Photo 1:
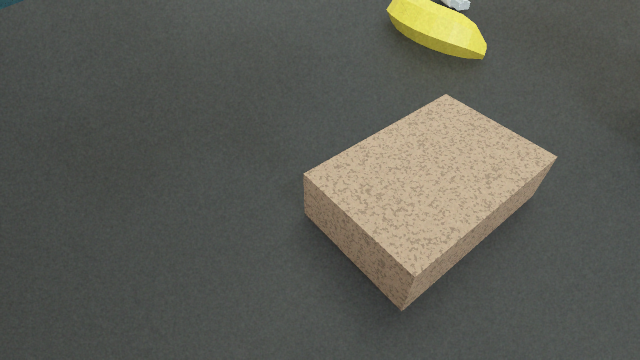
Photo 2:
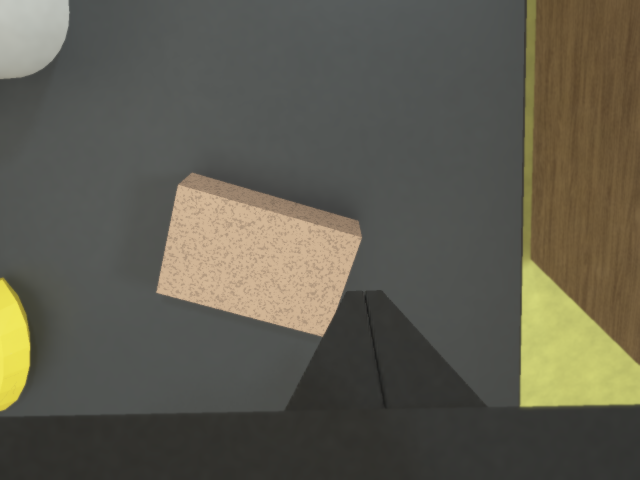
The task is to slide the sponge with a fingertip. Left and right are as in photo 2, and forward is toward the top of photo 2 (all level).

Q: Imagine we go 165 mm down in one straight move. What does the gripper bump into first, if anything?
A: The table
